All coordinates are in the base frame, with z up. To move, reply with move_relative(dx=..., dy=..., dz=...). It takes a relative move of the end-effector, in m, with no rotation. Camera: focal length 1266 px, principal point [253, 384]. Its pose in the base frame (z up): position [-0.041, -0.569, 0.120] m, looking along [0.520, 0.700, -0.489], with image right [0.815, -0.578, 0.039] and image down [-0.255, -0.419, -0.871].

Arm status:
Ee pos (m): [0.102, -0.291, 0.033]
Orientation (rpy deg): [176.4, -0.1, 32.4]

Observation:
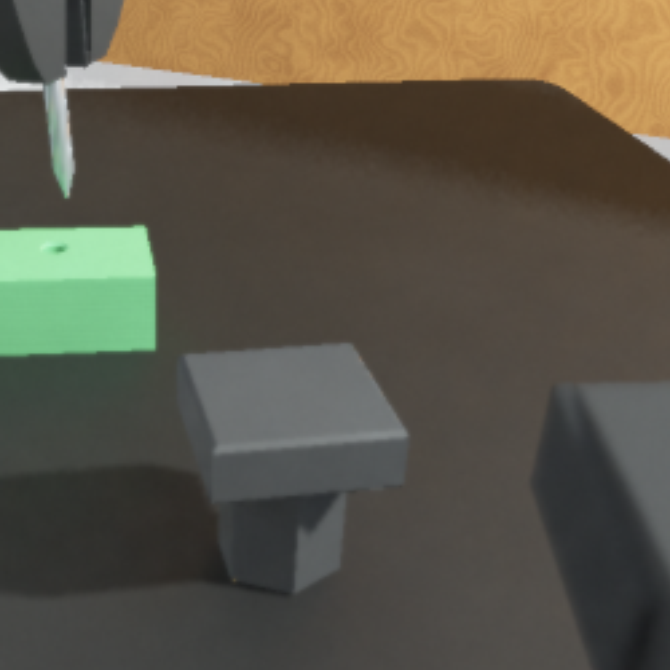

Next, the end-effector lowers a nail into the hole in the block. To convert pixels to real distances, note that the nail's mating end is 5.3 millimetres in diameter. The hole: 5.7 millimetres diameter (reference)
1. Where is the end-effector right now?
[0.102, -0.291, 0.033]
